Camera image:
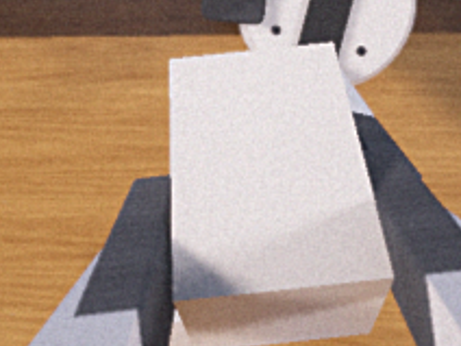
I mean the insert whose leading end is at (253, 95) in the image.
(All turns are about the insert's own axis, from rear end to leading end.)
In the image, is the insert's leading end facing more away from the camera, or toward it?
away
